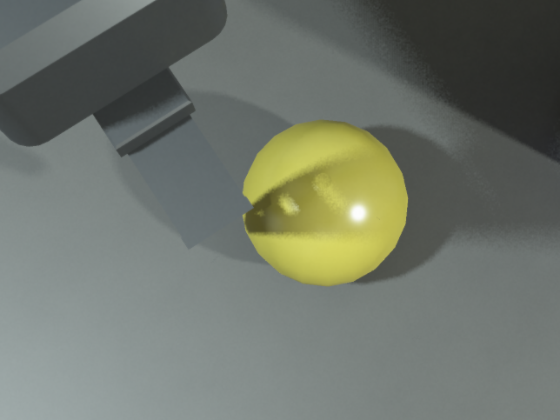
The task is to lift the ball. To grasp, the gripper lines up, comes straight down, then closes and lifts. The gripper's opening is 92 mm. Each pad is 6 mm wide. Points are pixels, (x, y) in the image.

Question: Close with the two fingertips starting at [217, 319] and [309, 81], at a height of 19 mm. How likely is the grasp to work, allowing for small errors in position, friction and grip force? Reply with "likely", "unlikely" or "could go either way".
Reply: unlikely
